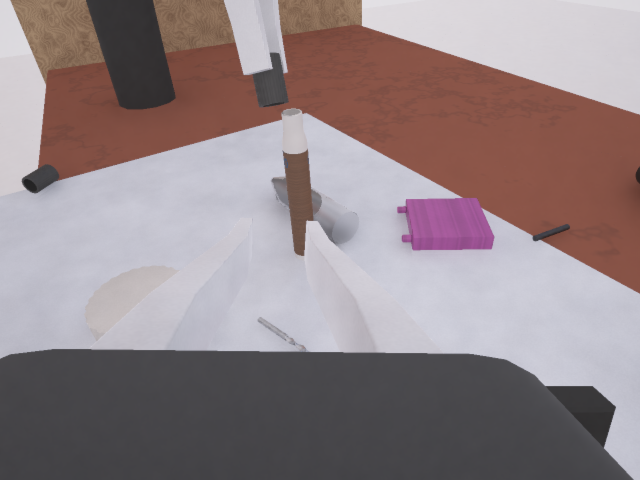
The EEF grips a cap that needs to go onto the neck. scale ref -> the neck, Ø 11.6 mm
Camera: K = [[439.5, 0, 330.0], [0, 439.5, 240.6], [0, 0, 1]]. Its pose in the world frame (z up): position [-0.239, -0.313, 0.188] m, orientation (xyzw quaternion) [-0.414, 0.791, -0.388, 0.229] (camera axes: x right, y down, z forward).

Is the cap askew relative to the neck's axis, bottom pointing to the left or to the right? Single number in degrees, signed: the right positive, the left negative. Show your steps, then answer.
Bottom at [273, 104]
10 mm back along its center line: [270, 85]
If it were straight, that would be at [271, 86]
The difference has a component of 1.6 px to the left
At about 1.87 px/mm, that's 1.6 / 1.87 = 0.9 mm
Its top leans asin(0.9 / 10) = 5° that way, so its bottom points to the right
Answer: 5
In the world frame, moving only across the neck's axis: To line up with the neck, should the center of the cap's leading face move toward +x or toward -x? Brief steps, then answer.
Move to the right ≈ 9.3 mm, along [-0.44, -0.90, 0.00]
Move away from the viewer ≈ 1.0 mm, along [0.90, -0.44, 0.00]
x: 9.3 × -0.44 + 1.0 × 0.9 = -3.2 mm
Answer: -x
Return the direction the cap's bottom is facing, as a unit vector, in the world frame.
[-0.40, 0.10, -0.91]
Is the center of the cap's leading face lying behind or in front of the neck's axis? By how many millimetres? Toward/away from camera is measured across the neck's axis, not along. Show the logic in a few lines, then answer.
Bottom at [273, 104], neck at [291, 112]
Gap along the axis ≈ 5.4 mm
Pushed straight on, it lands at [275, 114]
Its miss has a component of 0.6 px toward the viewer
Scale that way ≈ 0.64 px/mm
Offset = 0.6 / 0.64 = 0.9 mm
Answer: in front, 0.9 mm
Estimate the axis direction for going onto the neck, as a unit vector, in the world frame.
[0.00, 0.00, -1.00]
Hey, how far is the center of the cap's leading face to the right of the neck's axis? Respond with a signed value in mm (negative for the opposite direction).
-9.3
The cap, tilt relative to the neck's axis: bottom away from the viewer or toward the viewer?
toward
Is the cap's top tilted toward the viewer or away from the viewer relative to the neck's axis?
away
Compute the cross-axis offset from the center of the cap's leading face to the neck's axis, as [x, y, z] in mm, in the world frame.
[-3.3, -8.7, 0.0]
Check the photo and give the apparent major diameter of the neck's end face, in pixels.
21 px
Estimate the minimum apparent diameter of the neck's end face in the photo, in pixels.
7 px
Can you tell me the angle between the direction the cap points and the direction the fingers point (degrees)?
0 degrees
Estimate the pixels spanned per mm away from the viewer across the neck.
0.6
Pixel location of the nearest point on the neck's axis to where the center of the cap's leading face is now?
[290, 102]
